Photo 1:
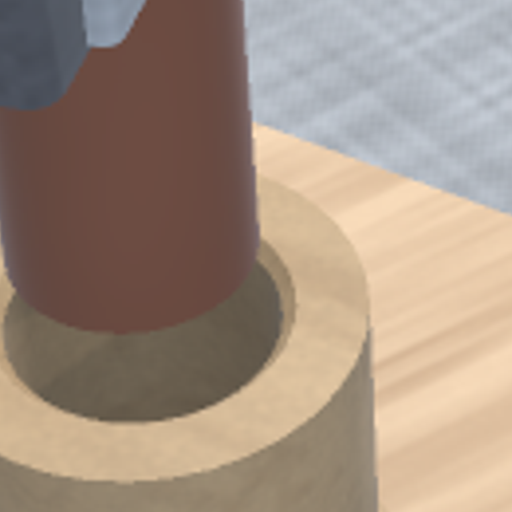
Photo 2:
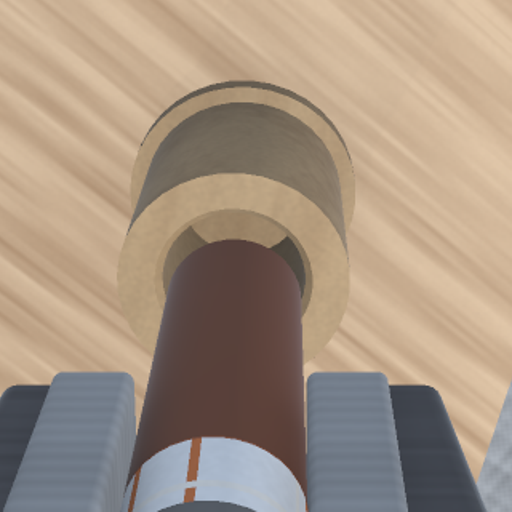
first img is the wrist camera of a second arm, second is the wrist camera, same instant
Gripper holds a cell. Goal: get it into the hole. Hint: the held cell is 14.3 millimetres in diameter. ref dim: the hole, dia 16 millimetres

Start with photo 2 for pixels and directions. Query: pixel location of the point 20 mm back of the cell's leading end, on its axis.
(224, 405)

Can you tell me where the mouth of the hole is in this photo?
(233, 282)

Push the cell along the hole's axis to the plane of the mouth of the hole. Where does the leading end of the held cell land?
(236, 279)

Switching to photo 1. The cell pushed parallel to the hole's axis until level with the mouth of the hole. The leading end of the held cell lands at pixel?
(138, 305)

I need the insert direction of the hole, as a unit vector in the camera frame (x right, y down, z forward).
[0.04, 0.76, 0.65]

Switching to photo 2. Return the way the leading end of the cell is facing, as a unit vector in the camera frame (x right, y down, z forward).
[-0.01, -0.26, 0.97]

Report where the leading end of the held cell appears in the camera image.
(234, 299)

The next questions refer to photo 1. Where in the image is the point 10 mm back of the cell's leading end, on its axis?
(116, 111)

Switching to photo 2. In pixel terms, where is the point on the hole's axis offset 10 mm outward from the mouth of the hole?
(228, 327)

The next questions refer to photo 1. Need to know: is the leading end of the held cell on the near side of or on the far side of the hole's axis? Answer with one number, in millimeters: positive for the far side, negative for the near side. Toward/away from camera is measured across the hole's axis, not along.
0

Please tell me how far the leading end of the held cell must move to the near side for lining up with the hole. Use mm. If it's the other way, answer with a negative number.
0

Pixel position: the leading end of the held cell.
(132, 248)

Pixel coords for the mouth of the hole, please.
(141, 310)
